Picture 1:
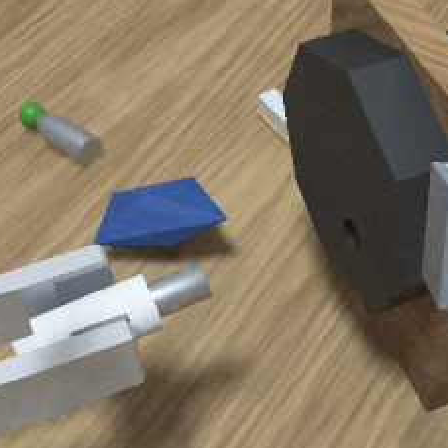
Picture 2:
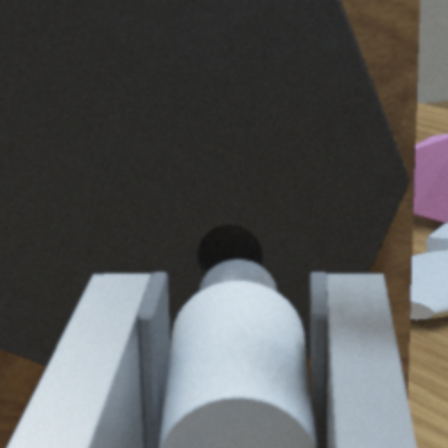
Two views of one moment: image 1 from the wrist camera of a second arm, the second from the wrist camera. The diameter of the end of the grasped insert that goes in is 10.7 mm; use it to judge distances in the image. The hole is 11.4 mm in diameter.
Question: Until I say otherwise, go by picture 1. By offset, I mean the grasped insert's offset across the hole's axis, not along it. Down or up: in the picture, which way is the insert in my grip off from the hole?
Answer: up

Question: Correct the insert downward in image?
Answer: Yes

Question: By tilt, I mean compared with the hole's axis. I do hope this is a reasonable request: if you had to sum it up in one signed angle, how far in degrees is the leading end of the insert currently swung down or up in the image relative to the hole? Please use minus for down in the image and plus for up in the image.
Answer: +4°

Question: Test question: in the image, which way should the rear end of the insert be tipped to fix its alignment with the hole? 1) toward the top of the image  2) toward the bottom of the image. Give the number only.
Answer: 1

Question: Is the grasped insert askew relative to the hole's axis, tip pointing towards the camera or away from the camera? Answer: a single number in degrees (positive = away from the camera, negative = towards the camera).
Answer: -2

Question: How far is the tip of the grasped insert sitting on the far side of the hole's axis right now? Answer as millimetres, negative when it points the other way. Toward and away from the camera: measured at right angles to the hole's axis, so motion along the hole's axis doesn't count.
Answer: -9.4

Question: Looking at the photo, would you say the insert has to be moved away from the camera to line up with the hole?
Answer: Yes
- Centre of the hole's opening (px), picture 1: (351, 236)
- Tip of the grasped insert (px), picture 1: (204, 279)
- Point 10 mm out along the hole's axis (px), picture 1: (321, 246)
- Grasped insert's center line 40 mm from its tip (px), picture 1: (69, 335)
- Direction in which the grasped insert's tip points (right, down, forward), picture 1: [0.91, -0.37, 0.19]
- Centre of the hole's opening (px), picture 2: (230, 256)
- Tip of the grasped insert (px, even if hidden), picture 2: (238, 295)
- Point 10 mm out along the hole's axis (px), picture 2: (226, 273)
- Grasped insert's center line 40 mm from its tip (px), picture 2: (238, 433)
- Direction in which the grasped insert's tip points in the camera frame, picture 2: [-0.05, -0.43, 0.90]
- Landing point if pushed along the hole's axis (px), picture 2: (251, 206)
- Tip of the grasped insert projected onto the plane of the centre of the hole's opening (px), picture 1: (359, 227)

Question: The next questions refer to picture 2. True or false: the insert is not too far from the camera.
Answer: True

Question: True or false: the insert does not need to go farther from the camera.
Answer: False
